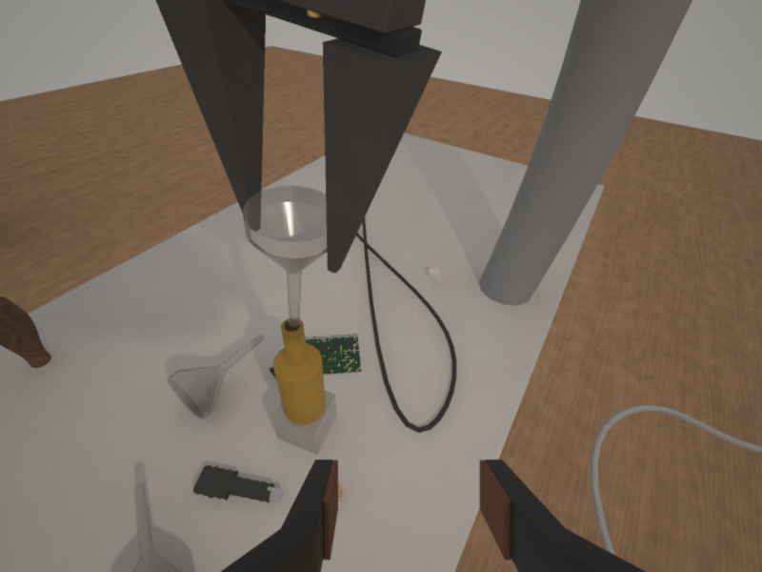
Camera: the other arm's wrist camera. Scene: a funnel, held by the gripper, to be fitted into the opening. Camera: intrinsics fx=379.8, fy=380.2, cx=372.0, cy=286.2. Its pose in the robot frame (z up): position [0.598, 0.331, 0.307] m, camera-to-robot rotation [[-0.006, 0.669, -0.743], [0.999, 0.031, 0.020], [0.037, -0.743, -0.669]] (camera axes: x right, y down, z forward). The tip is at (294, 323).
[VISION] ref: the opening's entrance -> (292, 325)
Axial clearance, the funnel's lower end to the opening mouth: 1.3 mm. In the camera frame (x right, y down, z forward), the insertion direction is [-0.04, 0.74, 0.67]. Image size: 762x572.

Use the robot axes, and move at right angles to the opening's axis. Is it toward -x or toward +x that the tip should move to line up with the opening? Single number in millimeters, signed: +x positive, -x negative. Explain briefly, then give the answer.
Move to the right ≈ -1.6 mm, along [-0.26, 0.96, 0.00]
Move away from the viewer ≈ -0.6 mm, along [-0.96, -0.26, 0.00]
x: -1.6 × -0.26 + -0.6 × -0.96 = 1.0 mm
Answer: +1.0
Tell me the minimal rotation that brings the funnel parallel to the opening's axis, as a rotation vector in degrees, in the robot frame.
[6, -3, 0]
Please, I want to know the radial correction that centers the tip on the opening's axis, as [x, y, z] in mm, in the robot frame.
[1.0, -1.4, 0.0]
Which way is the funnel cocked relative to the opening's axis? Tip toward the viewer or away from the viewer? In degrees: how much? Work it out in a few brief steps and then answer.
If it were straight, the funnel would be seen about 43° from end-on
It's seen about 39° from end-on
Its tail end leans 43 - 39 = 4° toward the viewer, so its tip points away from the viewer
Answer: away, 4°
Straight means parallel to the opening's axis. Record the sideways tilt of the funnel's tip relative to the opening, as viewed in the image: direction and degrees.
Left, 5°
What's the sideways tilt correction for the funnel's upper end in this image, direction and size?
Left, 5°
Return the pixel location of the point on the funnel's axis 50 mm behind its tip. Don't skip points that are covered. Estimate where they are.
(294, 268)
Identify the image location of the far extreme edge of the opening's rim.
(291, 319)
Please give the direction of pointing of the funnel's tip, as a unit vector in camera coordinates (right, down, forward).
[-0.14, 0.69, 0.71]
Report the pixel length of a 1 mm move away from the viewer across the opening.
1.1
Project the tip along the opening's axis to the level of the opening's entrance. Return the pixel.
(294, 324)
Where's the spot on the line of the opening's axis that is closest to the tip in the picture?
(291, 324)
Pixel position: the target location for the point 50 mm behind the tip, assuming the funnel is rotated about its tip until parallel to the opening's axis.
(285, 264)
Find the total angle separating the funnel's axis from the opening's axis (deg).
7°
